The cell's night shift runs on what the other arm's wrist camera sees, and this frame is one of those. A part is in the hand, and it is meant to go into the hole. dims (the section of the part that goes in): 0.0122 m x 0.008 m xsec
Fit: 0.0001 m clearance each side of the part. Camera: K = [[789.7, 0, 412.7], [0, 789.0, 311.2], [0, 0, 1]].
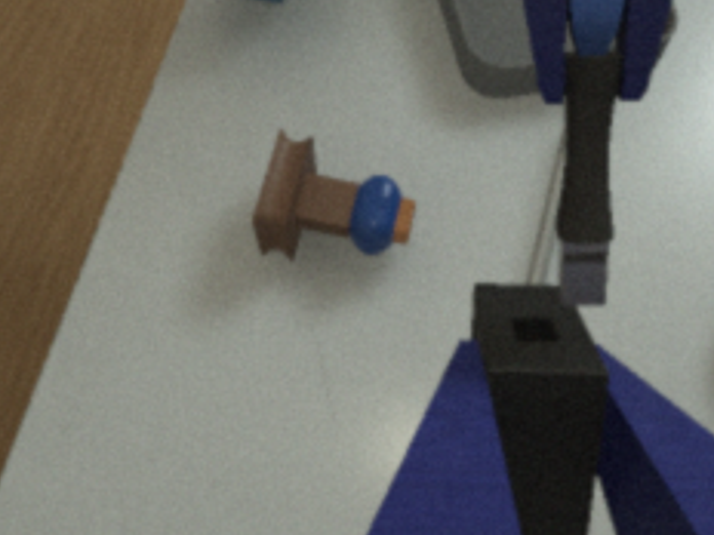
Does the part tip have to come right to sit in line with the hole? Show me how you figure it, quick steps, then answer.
Tip at [581, 295], hole at [534, 327]
Gap along the axis ≈ 10.2 mm
Pushed straight in, it lands at [575, 343]
Its miss has a component of 42.9 px right
Scale that way ≈ 5.02 px/mm
Offset = 42.9 / 5.02 = 8.5 mm
So: no
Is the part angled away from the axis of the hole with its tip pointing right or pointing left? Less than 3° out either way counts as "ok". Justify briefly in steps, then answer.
Tip at [581, 295]
50 mm back along its center line: [591, 19]
If it were straight, that would be at [612, 19]
The difference has a component of 20.5 px left
At about 6.03 px/mm, that's 20.5 / 6.03 = 3.4 mm
Its back end leans asin(3.4 / 50) = 4° that way, so its tip points right
So: right
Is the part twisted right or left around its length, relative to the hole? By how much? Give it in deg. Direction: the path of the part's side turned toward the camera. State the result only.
left, 6°
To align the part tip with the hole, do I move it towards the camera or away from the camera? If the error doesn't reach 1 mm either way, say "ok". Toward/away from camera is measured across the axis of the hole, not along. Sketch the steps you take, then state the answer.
Tip at [581, 295], hole at [534, 327]
Gap along the axis ≈ 10.2 mm
Pushed straight in, it lands at [575, 343]
Its miss has a component of 11.4 px towards the camera
Scale that way ≈ 1.96 px/mm
Offset = 11.4 / 1.96 = 5.8 mm
So: away
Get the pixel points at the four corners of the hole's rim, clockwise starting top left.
[511, 315], [549, 316], [558, 340], [517, 339]
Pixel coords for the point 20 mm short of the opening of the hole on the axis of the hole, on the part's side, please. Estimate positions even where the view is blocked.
[542, 234]
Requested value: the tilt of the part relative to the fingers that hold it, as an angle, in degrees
0°
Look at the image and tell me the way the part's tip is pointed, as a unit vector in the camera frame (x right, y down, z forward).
[0.04, 0.93, 0.37]
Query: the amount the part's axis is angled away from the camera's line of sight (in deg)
70°
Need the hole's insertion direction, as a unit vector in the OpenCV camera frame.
[-0.03, 0.92, 0.38]
